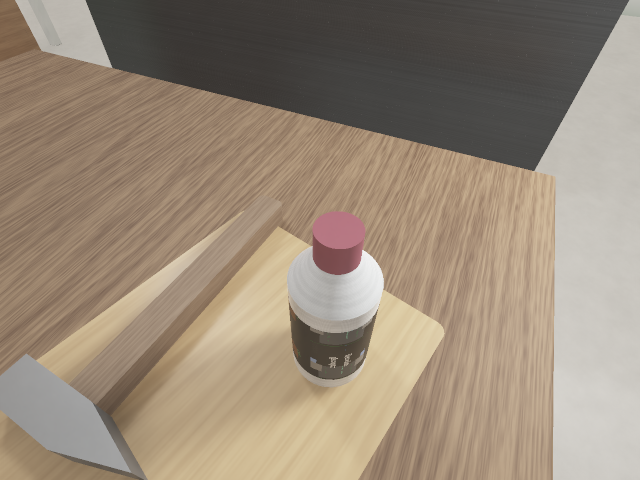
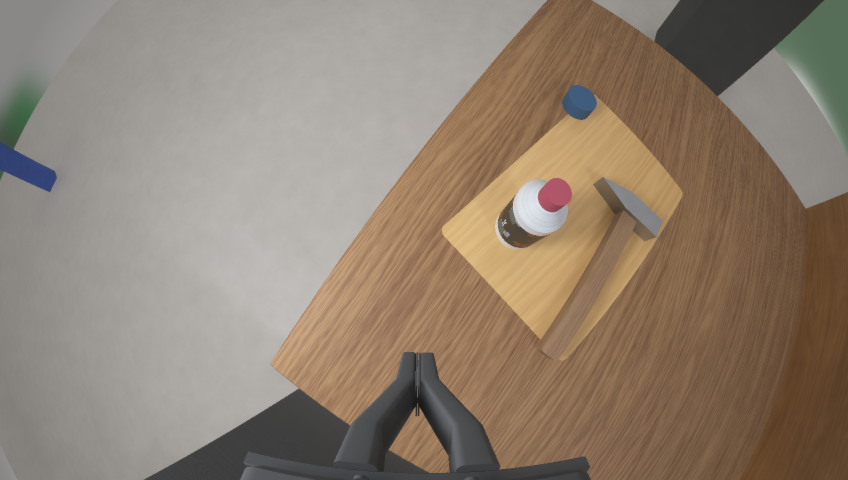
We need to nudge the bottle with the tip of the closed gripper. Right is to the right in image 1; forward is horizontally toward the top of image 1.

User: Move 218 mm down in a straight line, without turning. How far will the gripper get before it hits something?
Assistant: All the way
